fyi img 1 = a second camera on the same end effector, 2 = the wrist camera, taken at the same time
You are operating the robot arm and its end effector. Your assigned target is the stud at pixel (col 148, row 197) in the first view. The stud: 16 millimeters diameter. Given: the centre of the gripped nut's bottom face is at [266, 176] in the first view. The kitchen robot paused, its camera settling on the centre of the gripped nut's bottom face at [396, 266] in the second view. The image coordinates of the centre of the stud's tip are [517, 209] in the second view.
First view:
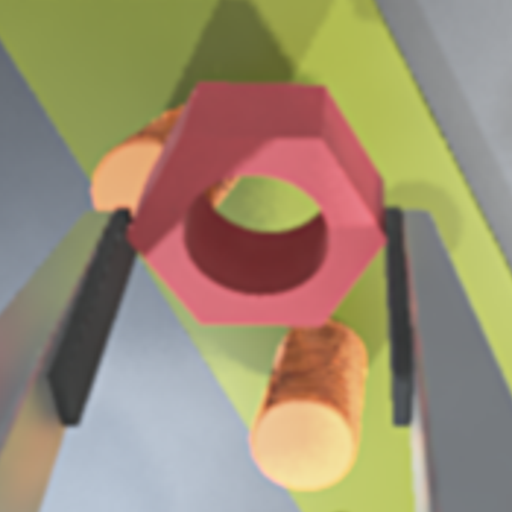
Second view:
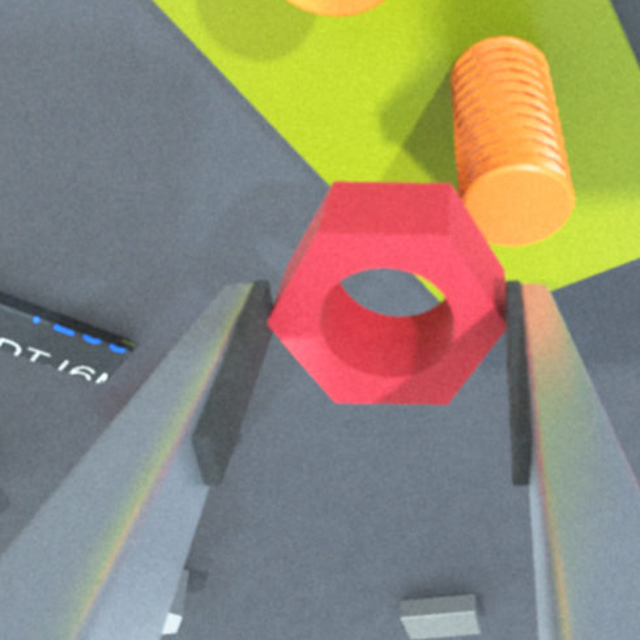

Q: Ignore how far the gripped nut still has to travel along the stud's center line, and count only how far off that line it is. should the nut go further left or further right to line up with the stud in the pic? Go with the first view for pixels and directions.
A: further left

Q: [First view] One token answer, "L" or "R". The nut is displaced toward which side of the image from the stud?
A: R

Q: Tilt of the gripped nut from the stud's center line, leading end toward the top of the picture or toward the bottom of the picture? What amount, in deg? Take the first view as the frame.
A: 16.8° up

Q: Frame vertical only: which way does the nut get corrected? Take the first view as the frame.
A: Toward the bottom

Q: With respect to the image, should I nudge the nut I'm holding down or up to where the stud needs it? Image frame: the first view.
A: down
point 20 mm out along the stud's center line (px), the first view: [97, 244]
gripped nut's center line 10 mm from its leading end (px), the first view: [259, 221]
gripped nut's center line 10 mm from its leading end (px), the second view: [389, 308]
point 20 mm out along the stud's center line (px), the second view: [532, 326]
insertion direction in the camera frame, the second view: [-0.06, -0.80, 0.60]
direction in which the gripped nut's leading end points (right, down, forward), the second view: [0.00, -0.59, 0.81]
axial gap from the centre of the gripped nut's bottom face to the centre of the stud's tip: 5.3 mm
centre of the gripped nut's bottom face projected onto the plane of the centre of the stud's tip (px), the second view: [396, 238]
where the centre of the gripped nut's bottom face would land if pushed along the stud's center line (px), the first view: [272, 166]

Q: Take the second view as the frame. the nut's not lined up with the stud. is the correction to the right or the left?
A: to the right

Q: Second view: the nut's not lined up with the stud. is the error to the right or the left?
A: to the left
